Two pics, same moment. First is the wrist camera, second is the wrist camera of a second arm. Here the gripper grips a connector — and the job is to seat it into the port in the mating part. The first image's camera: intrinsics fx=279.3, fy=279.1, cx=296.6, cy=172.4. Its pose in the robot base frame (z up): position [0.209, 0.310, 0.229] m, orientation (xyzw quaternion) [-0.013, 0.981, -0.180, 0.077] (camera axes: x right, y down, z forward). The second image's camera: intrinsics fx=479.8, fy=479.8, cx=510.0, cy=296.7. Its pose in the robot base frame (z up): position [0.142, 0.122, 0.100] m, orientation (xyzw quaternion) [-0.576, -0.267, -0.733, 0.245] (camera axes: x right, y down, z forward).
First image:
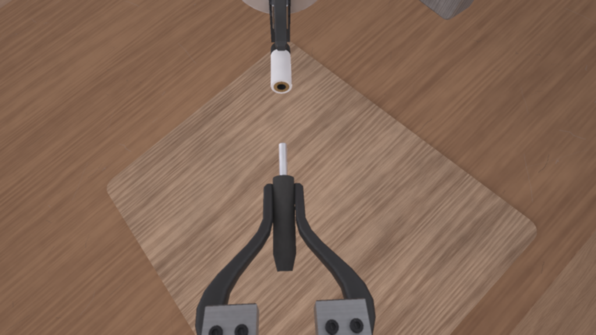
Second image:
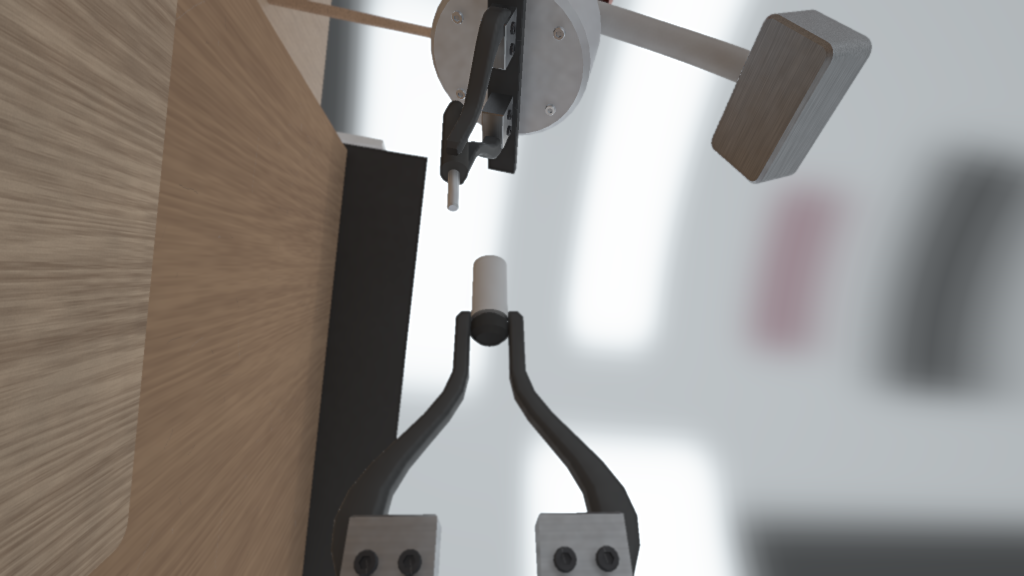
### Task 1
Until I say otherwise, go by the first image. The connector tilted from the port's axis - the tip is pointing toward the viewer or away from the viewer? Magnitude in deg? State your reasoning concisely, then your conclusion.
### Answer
If it were straight, the connector would be seen about 62° from end-on
It's seen about 64° from end-on
Its rear end leans 64 - 62 = 2° away from the viewer, so its tip points toward the viewer
So: toward, 2°

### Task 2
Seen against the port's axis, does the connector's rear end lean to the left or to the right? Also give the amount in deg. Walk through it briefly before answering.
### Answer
Tip at (282, 143)
50 mm back along its center line: (284, 249)
If it were straight, that would be at (285, 248)
The difference has a component of 1.1 px to the left
At about 2.35 px/mm, that's 1.1 / 2.35 = 0.5 mm
Its rear end leans asin(0.5 / 50) = 1° that way, so its tip points to the right
So: left, 1°

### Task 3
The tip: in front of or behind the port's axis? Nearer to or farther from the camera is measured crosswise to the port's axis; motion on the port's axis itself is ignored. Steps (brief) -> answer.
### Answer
The first image: tip at (282, 143), port at (281, 86)
The second image: tip at (452, 208), port at (489, 266)
Let g be the gap along the axis, d the offset away from the first image's camera, and s the offset to the right in the first image
s ≈ 0.0 mm
In the first image it looks 26.6 mm out along the axis: 0.78 g + 0.63 d = 26.6
In the second image it looks -12.1 mm across the axis (right is positive): -1.0 d = -12.1
Solving: g = 24.3 mm, d = 12.1 mm
So: behind
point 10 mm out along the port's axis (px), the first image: (281, 104)
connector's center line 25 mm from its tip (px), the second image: (454, 160)
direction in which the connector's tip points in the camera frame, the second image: [0.05, 0.79, -0.61]
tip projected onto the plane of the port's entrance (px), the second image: (448, 265)
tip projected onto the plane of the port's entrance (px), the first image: (281, 102)
